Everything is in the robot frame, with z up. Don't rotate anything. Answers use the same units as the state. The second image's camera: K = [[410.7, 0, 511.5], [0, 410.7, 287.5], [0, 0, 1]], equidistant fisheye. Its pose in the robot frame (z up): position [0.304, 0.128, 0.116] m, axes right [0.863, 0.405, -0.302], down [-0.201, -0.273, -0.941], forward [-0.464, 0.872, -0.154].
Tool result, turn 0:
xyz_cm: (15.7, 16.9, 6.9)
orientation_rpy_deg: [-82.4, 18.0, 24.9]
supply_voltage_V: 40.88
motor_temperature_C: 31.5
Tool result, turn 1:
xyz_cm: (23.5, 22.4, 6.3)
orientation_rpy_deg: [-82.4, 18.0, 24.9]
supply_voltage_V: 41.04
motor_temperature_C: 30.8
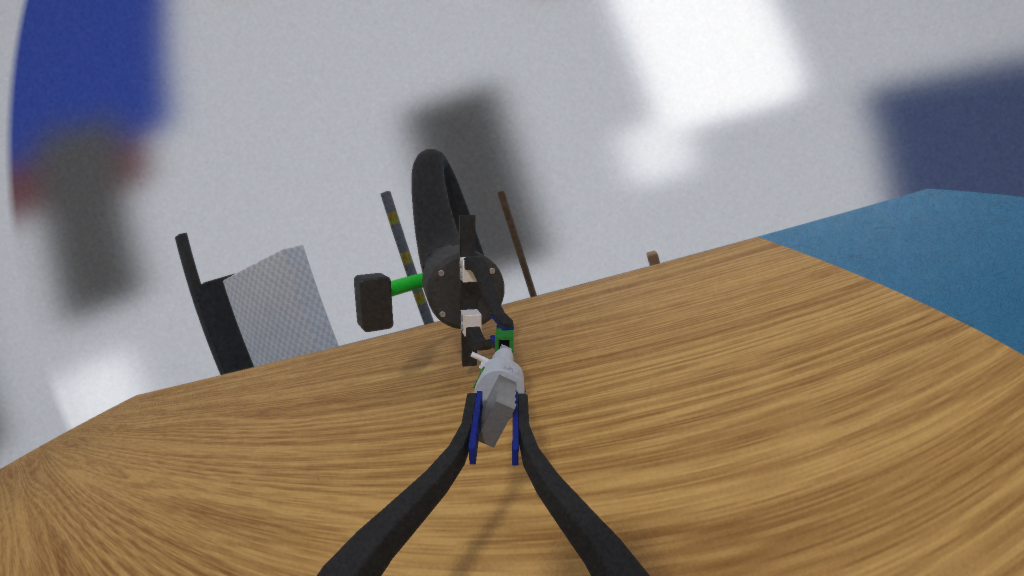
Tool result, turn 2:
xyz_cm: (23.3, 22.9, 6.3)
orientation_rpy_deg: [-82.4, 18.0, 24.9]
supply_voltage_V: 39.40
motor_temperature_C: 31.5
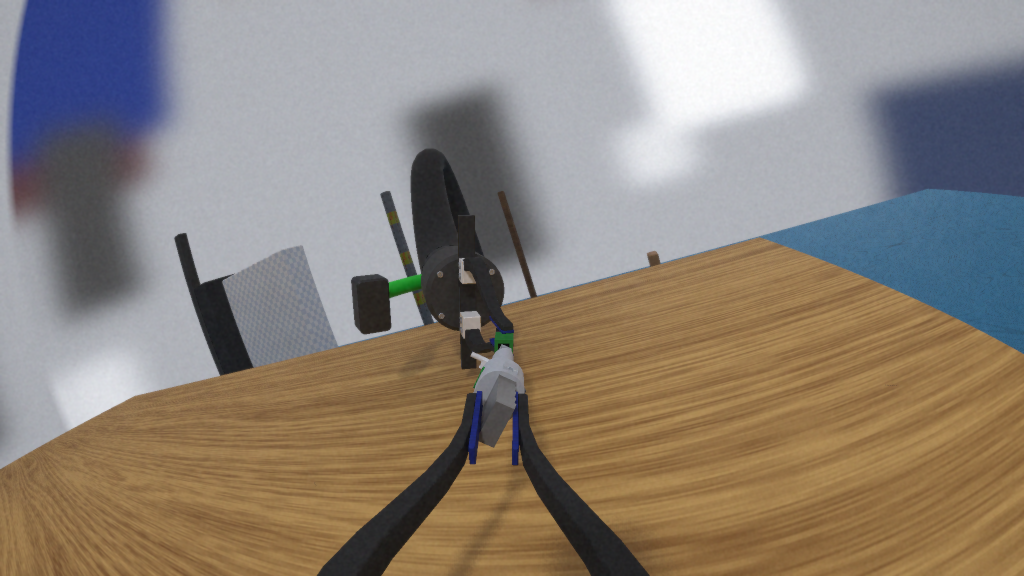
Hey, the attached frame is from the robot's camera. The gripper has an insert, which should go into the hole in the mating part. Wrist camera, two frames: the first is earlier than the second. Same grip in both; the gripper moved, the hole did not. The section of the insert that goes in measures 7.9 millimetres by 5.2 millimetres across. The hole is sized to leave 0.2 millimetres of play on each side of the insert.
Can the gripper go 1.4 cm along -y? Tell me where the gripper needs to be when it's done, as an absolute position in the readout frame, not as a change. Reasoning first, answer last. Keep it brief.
Now at (23.3, 22.9, 6.3)
Move by (0.0, -1.4, 0.0)
x: 23.3 + 0.0 = 23.3
y: 22.9 - 1.4 = 21.5
z: 6.3 + 0.0 = 6.3
So: (23.3, 21.5, 6.3)

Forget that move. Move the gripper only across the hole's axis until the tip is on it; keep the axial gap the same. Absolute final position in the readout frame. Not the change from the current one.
(23.2, 22.9, 5.9)

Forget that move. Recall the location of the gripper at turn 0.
(15.7, 16.9, 6.9)

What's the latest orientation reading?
[-82.4, 18.0, 24.9]
